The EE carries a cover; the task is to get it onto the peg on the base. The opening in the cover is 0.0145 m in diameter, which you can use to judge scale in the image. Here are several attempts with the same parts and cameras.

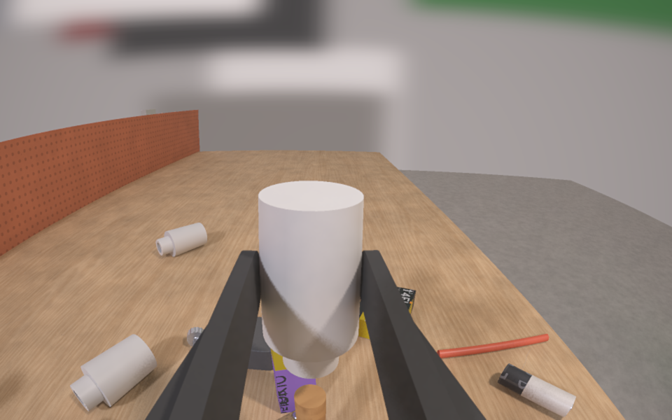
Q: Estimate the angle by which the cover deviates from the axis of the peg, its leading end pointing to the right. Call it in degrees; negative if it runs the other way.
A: -1
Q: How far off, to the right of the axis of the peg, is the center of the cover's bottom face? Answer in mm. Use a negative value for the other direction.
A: +0.9
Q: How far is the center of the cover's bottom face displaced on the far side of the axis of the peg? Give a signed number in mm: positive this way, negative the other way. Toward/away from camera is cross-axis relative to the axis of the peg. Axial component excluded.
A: +3.2
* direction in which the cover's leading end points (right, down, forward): [-0.04, 0.94, 0.33]

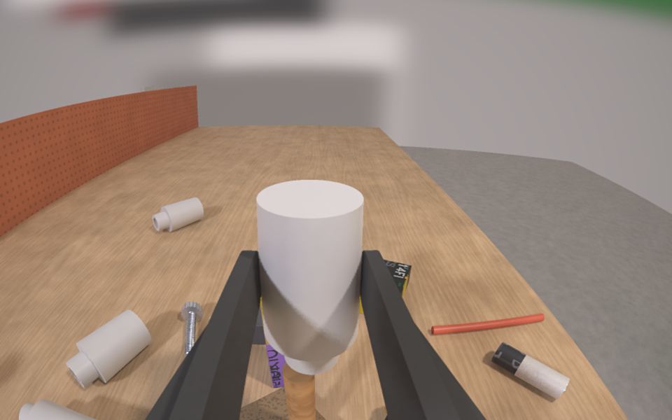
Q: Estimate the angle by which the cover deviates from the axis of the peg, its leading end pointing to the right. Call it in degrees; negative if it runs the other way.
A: 0
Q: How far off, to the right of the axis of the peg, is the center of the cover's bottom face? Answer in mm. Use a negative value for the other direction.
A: +5.9
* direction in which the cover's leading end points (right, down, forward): [-0.03, 0.92, 0.39]

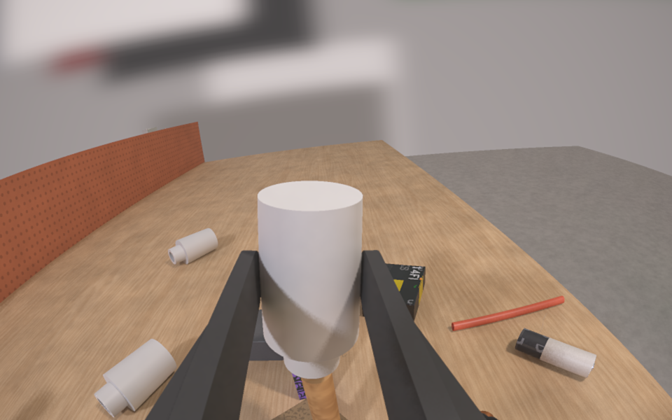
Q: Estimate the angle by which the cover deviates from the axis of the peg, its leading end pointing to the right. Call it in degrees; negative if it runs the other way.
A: -7
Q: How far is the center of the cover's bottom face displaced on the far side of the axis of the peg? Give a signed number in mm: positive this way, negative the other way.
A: -5.0
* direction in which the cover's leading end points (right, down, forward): [-0.03, 0.94, 0.33]

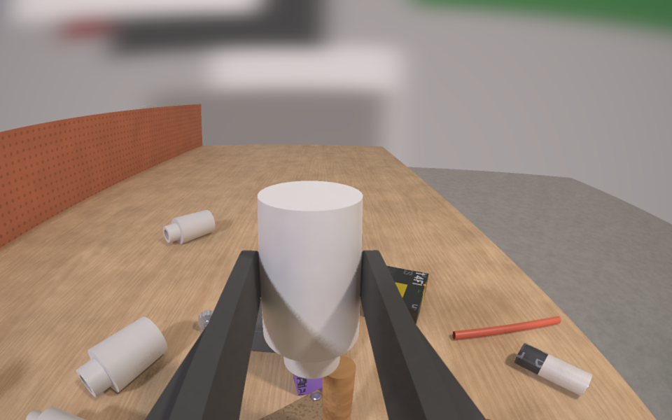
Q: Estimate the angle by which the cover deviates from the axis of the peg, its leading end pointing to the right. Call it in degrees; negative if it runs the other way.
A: 0
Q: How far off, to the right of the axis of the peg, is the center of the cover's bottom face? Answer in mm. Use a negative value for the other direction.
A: -11.4
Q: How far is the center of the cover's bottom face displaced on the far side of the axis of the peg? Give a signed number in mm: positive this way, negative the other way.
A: -1.4
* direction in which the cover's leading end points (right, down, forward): [-0.03, 0.94, 0.33]

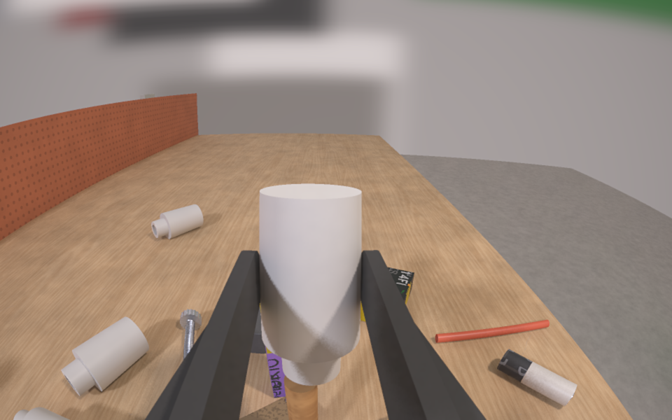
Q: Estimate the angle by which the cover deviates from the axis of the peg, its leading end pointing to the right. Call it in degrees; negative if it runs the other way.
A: -1
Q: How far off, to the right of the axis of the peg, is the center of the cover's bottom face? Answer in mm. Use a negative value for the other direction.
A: +4.7
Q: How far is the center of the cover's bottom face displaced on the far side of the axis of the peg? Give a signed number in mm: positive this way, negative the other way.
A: -2.0
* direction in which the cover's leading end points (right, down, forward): [-0.02, 0.98, 0.21]

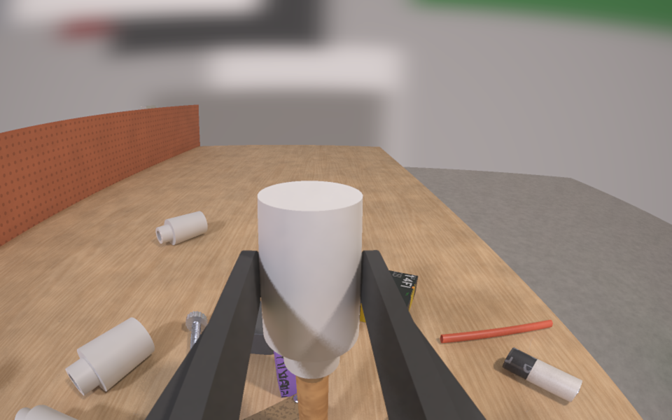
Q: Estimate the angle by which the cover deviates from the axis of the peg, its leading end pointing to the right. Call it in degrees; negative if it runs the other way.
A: 0
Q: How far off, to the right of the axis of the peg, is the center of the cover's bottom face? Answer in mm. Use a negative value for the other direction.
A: 0.0
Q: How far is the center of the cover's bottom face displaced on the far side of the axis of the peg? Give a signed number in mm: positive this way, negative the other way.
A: 0.0
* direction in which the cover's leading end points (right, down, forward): [-0.03, 0.94, 0.33]

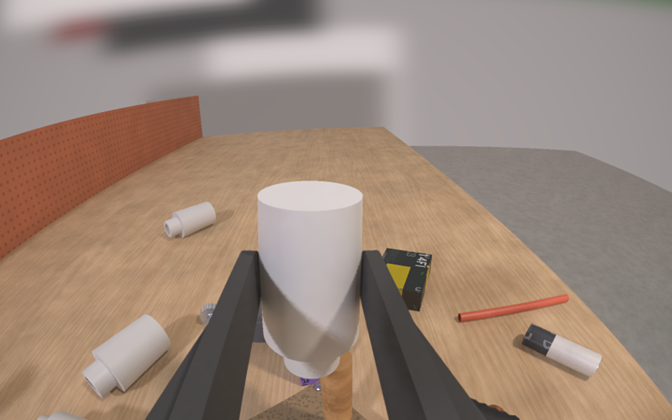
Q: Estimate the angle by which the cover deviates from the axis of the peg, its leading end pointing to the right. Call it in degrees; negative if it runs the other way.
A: -4
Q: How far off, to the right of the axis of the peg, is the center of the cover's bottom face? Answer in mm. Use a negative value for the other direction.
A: -9.6
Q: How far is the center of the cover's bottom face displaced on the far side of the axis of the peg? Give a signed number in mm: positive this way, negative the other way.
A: -0.2
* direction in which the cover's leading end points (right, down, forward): [-0.03, 0.94, 0.33]

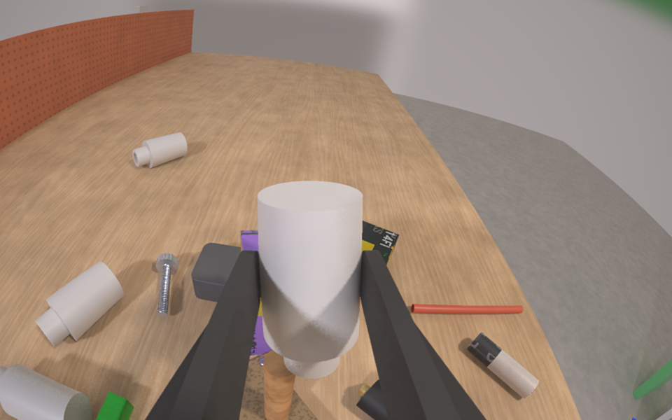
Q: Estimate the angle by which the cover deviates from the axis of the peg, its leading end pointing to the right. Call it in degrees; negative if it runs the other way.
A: +9
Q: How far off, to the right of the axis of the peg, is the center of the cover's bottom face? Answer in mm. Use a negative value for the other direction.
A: +12.4
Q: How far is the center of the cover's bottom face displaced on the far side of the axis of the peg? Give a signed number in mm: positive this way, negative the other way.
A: +1.9
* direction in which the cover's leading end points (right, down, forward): [-0.03, 0.94, 0.33]
